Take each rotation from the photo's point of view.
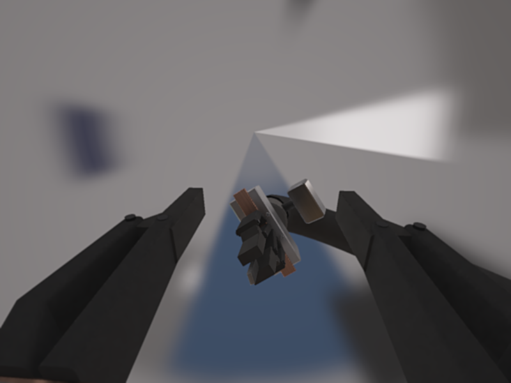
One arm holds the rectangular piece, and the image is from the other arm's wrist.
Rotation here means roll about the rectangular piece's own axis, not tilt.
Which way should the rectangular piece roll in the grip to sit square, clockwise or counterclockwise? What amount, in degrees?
Counterclockwise, 14 degrees
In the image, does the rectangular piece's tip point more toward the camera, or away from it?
Toward
